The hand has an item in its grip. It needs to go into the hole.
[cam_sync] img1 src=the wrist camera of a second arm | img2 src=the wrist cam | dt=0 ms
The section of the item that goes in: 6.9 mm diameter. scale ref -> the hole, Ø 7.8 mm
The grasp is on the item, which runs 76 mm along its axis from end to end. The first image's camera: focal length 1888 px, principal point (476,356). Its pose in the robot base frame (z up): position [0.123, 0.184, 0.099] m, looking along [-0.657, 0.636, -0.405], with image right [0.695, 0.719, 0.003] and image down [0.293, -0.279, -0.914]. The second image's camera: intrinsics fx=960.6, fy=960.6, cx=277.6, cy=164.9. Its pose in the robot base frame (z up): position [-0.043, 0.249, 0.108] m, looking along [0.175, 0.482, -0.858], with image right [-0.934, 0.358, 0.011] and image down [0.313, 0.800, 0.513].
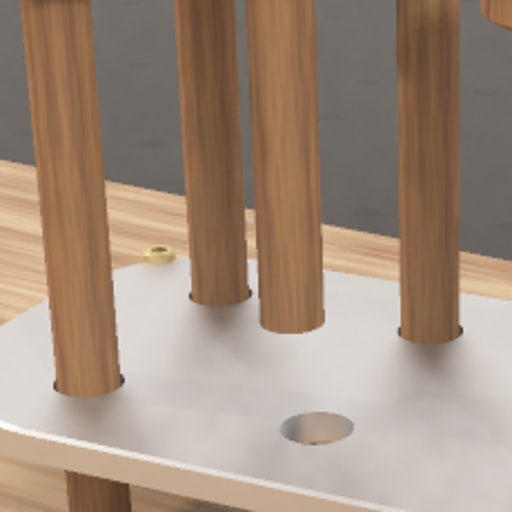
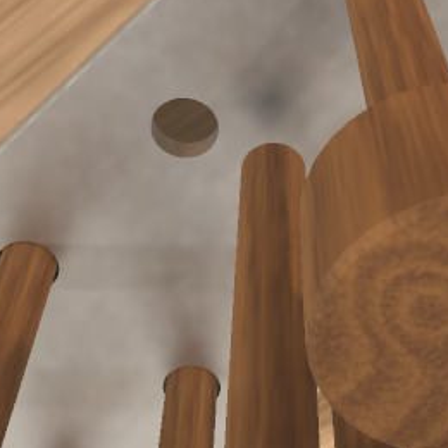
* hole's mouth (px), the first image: (317,428)
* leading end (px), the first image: (292,321)
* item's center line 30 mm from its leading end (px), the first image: (282,46)
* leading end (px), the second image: (273,170)
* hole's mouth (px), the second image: (184,128)
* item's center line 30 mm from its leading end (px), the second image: (272,364)
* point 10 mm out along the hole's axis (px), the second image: (177,174)
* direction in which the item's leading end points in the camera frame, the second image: [0.00, -0.51, 0.86]
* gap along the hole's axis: 8.0 mm
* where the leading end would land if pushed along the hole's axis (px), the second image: (272,134)
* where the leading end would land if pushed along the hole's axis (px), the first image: (295,389)
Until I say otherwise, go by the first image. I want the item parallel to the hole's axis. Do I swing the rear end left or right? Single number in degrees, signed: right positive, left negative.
0
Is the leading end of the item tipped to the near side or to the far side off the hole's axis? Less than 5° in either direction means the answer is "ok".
ok
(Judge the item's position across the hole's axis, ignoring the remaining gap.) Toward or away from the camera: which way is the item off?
Away from the camera
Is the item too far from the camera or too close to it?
Too far from the camera, by 9.8 mm.
